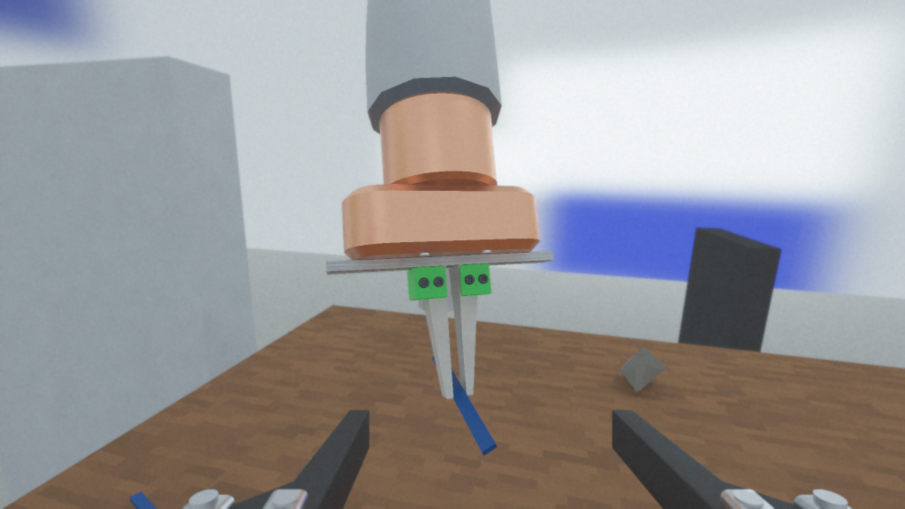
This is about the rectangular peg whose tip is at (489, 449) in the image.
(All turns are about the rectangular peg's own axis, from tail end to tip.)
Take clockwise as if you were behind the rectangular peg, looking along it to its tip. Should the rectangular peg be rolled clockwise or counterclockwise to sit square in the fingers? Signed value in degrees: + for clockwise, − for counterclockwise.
-27
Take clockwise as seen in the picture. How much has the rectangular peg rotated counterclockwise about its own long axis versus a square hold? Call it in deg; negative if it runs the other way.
27
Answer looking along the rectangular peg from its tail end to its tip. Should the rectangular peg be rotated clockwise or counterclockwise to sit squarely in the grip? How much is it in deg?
Counterclockwise, 27°
